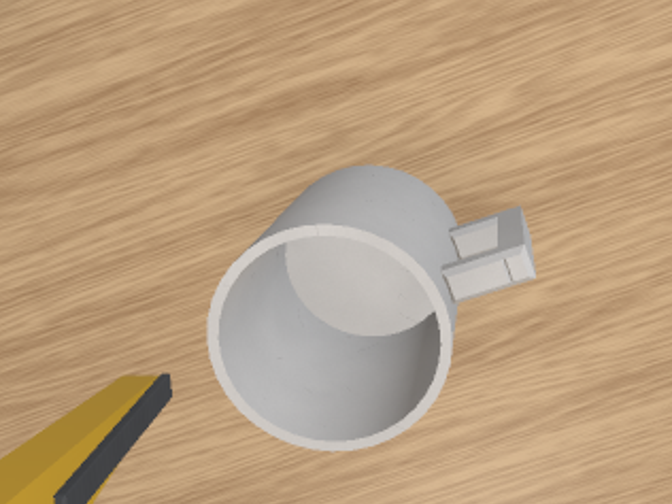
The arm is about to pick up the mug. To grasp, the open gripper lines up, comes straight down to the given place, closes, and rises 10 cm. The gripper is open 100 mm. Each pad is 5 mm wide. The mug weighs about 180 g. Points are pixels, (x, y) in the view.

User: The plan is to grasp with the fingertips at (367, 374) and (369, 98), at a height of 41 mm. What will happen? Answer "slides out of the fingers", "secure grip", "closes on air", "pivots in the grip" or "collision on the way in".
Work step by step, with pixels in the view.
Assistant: Way in: a finger hits the mug at (354, 439).
Answer: collision on the way in
